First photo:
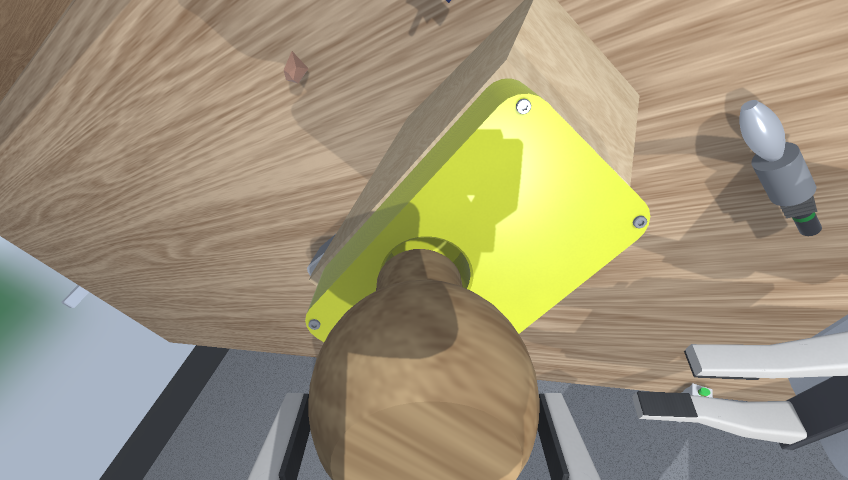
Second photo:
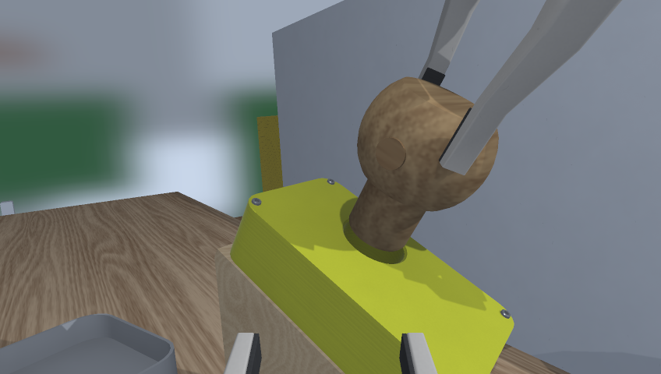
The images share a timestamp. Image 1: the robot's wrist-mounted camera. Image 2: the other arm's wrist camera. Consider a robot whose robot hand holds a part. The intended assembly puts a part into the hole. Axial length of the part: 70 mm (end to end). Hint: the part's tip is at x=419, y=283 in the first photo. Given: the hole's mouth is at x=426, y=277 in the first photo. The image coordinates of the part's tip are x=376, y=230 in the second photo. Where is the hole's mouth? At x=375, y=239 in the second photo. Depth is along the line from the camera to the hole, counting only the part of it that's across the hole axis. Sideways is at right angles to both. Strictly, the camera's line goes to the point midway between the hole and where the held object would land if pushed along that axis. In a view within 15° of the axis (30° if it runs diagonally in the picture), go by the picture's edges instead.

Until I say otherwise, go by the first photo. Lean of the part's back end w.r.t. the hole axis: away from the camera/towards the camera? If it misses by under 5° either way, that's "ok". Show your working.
Tip at x=419, y=283
50 mm back along its center line: x=423, y=393
If it were straight, that would be at x=417, y=392
The difference has a component of 1.4 px away from the camera
At about 2.75 px/mm, that's 1.4 / 2.75 = 0.5 mm
Its back end leans asin(0.5 / 50) = 1° that way, so its tip points towards the camera
Final answer: ok
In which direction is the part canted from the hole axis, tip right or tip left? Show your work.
Tip at x=419, y=283
50 mm back along its center line: x=423, y=393
If it were straight, that would be at x=417, y=392
The difference has a component of 6.6 px right
At about 3.86 px/mm, that's 6.6 / 3.86 = 1.7 mm
Its back end leans asin(1.7 / 50) = 2° that way, so its tip points left
Final answer: Left
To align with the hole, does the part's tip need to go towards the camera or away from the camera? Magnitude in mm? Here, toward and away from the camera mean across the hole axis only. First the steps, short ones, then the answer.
The first photo: tip at x=419, y=283, hole at x=426, y=277
The second photo: tip at x=376, y=230, hole at x=375, y=239
Let g be the gap along the axis, d the offset away from the first photo's camera, and s the offset to the right in the first photo
s ≈ -2.7 mm
In the first photo it looks 2.0 mm out along the axis: 0.55 g + 0.84 d + 0.01 s = 2.0
In the second photo it looks 3.9 mm out along the axis: 0.87 g - 0.2 d - 0.46 s = 3.9
Solving: g = 3.1 mm, d = 0.4 mm
Final answer: Towards, 0.4 mm
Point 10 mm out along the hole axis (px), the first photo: x=426, y=293
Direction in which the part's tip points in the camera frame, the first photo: [-0.03, -0.48, 0.87]
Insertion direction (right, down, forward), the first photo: [0.00, -0.47, 0.88]
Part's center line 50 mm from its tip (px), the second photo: x=425, y=143
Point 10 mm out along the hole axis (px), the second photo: x=383, y=223
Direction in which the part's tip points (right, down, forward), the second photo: [-0.37, 0.80, 0.47]
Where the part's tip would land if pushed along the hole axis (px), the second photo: x=373, y=235
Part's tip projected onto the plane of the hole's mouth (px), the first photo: x=419, y=278
